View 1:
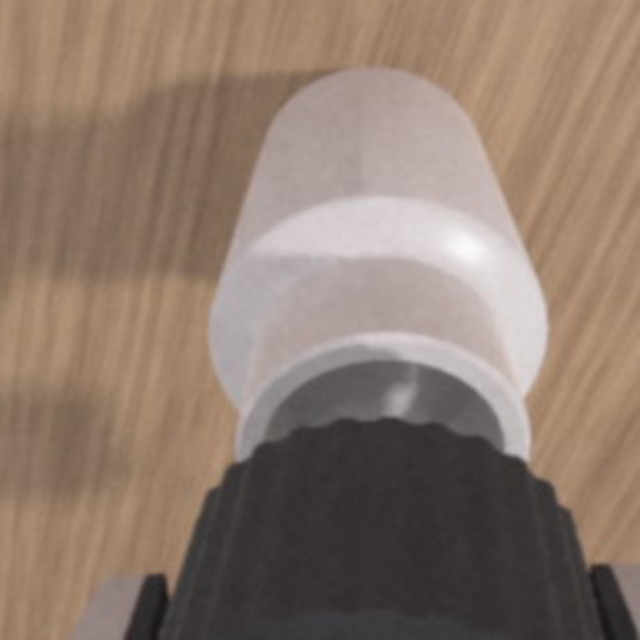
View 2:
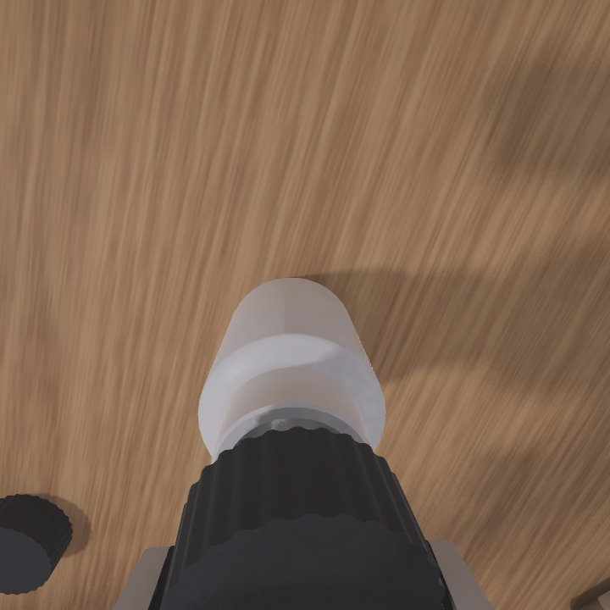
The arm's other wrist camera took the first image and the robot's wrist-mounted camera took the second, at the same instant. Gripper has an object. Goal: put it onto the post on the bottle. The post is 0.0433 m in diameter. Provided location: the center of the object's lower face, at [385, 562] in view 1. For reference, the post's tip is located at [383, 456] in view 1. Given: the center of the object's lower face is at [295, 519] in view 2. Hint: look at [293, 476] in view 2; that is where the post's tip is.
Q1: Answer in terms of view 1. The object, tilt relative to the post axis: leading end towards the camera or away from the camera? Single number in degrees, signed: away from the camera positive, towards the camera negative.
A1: 0
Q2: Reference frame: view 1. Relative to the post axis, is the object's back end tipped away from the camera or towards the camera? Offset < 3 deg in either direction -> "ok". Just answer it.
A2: ok
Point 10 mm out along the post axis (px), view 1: [385, 517]
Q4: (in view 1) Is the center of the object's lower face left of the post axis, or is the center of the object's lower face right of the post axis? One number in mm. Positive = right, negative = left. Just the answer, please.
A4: 0
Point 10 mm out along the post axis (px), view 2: [293, 507]
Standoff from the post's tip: 15 mm
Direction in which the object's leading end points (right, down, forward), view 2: [-0.09, -0.32, 0.94]
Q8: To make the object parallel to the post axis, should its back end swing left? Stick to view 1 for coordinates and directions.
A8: No
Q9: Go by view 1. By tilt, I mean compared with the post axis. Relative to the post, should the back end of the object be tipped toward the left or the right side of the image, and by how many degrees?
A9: Toward the right side, 4 degrees
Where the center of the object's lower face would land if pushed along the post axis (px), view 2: [294, 471]
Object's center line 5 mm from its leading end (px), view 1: [383, 602]
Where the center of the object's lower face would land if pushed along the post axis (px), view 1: [381, 464]
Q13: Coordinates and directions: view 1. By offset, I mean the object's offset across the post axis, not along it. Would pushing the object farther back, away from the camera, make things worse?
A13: Yes
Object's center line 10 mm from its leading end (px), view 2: [299, 562]
